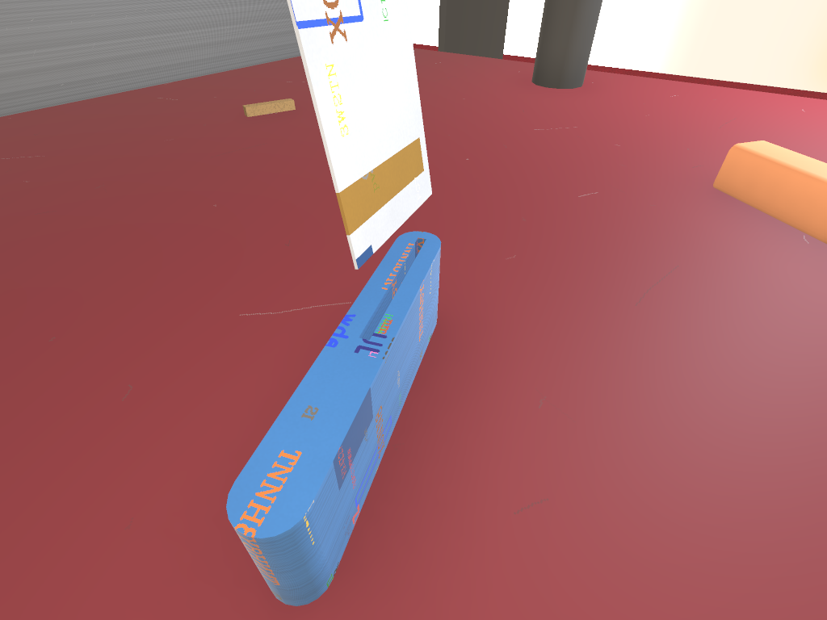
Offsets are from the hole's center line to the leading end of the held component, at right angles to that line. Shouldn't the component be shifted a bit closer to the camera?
Yes

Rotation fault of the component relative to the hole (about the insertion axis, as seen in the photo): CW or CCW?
CW

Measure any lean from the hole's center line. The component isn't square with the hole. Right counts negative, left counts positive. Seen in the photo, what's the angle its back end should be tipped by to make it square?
-9°

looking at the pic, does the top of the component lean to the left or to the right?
left

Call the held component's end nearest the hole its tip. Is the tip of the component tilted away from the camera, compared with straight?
No

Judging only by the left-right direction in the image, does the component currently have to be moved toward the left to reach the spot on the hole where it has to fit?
Yes

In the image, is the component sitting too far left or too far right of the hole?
Right

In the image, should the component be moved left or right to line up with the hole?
Left
